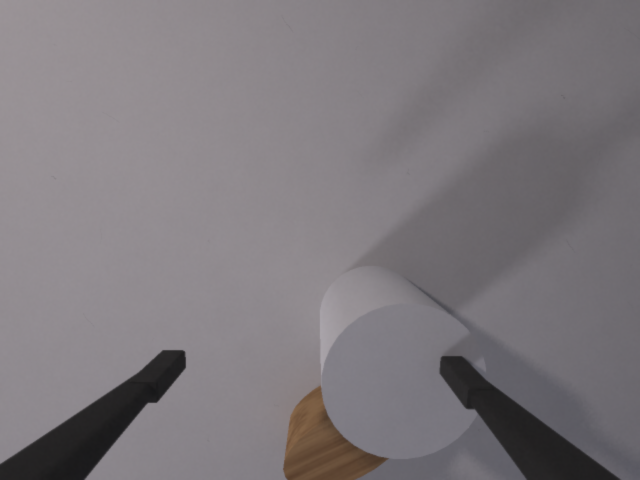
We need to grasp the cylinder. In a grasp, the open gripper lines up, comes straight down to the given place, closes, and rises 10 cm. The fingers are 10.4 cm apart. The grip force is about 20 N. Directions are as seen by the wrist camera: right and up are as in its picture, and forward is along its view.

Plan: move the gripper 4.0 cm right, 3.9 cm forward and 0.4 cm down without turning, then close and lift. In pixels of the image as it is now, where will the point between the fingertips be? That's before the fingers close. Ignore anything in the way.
[388, 338]

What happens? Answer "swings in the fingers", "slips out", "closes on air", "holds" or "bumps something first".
holds

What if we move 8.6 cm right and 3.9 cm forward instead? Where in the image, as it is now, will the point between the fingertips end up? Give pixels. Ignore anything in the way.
[472, 331]

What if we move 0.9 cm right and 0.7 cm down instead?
[336, 379]

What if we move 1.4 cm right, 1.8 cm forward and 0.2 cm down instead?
[344, 350]

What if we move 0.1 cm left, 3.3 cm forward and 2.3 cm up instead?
[313, 291]

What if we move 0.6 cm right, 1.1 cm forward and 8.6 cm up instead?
[328, 161]

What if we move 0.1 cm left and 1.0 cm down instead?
[310, 385]

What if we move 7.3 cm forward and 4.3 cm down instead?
[316, 380]

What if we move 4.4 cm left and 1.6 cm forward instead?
[220, 347]
